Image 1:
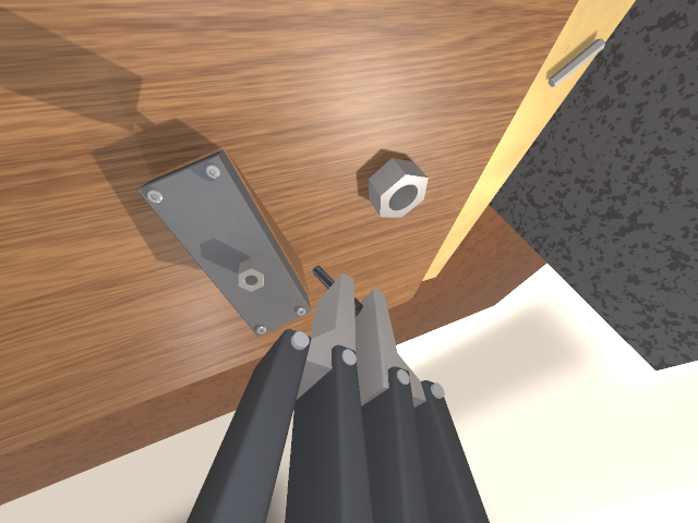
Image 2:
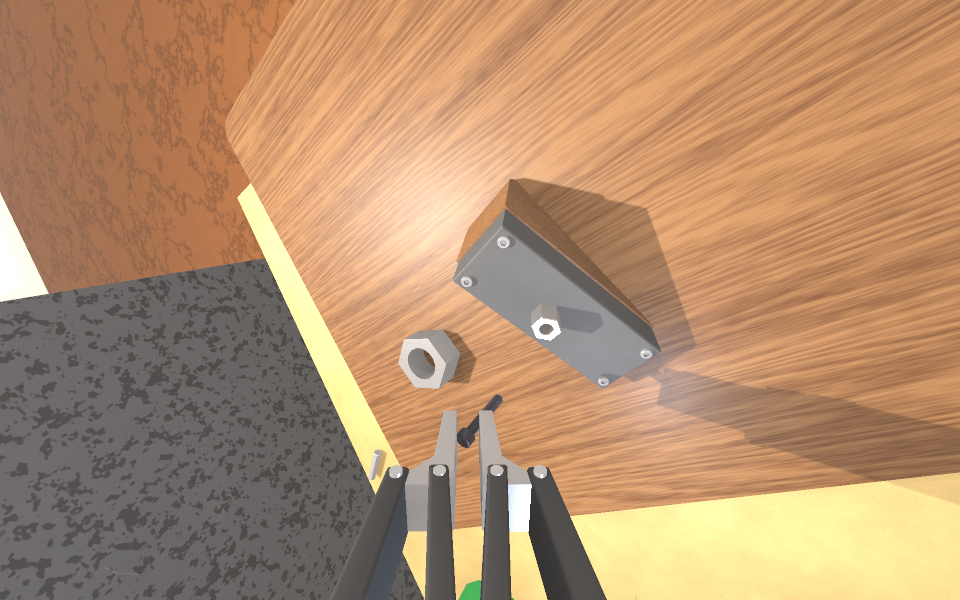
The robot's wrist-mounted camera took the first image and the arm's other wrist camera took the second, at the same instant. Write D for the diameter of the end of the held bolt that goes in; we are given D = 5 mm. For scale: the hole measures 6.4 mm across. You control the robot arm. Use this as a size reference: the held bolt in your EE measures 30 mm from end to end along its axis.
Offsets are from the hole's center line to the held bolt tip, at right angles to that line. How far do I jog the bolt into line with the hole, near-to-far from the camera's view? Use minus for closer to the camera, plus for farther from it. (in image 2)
-28.1 mm
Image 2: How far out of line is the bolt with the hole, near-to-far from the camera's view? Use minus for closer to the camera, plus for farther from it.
+28.1 mm
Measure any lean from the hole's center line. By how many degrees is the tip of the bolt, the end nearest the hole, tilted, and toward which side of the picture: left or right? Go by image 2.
28° to the right
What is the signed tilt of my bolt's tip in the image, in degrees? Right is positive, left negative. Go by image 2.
28°
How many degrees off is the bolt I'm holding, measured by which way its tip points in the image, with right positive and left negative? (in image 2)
28°
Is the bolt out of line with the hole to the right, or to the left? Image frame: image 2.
left
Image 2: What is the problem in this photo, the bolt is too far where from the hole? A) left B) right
A
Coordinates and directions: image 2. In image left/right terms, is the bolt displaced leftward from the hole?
Yes
